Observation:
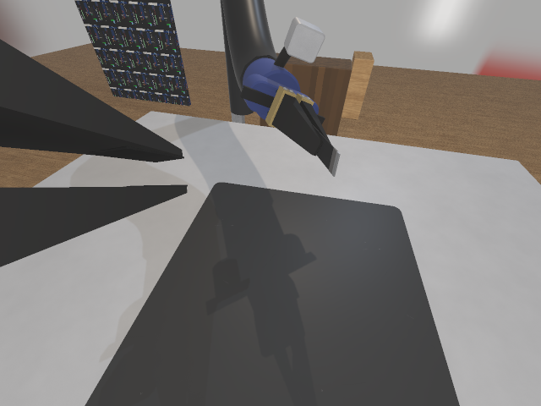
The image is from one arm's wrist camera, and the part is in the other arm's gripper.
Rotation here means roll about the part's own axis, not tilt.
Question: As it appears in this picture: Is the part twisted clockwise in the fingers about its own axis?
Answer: no
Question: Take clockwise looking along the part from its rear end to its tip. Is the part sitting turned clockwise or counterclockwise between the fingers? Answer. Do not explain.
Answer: clockwise
